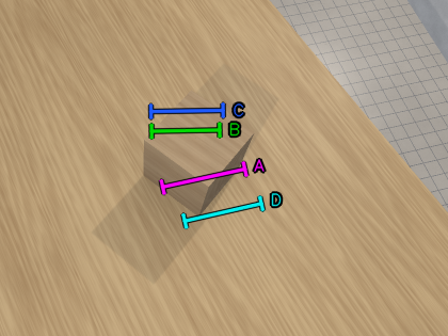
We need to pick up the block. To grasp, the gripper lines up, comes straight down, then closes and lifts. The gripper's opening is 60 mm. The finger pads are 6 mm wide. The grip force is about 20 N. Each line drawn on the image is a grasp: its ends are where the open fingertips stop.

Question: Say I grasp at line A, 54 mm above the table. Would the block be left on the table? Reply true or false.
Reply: true
